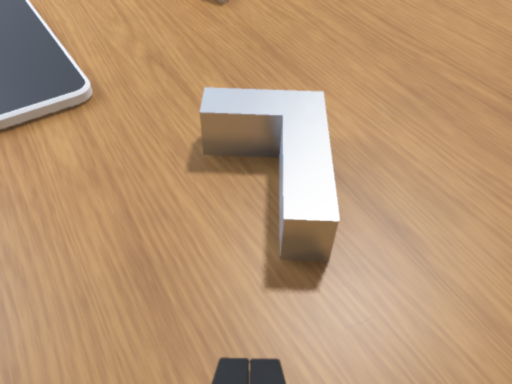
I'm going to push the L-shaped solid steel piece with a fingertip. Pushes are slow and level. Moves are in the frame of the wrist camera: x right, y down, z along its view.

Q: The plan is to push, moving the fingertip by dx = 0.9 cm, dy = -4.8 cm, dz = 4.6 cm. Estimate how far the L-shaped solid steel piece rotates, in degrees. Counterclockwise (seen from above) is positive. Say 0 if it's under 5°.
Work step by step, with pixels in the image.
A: The push goes from (249, 381) to (272, 212).
In the image, it goes mostly up.
The center of mass is at (282, 152).
The push's line passes through the center of mass.
Pushing up, through the center of mass, slides it with almost no turn.
Answer: 0
